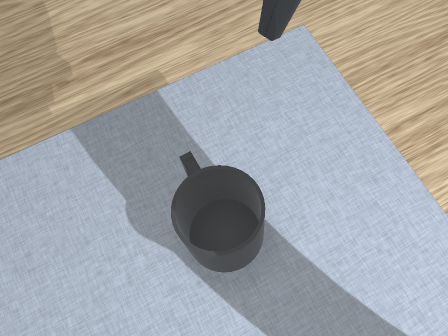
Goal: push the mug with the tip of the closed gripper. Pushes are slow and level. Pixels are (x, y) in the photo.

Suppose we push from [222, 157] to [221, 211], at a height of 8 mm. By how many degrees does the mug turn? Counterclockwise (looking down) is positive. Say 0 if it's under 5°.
0
